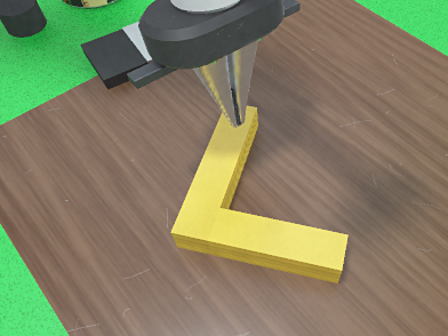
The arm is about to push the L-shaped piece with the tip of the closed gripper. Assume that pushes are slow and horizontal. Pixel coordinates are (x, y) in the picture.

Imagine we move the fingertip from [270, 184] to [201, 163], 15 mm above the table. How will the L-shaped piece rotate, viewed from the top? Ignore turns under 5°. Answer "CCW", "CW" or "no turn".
CCW
